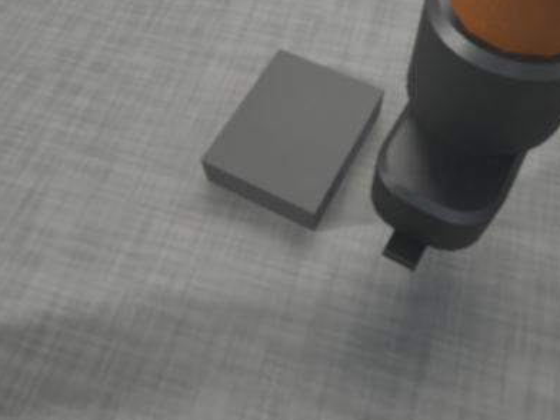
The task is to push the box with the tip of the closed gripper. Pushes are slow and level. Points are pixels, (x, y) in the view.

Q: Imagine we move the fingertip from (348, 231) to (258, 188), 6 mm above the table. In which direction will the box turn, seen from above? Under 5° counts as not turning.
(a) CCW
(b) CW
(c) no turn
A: b
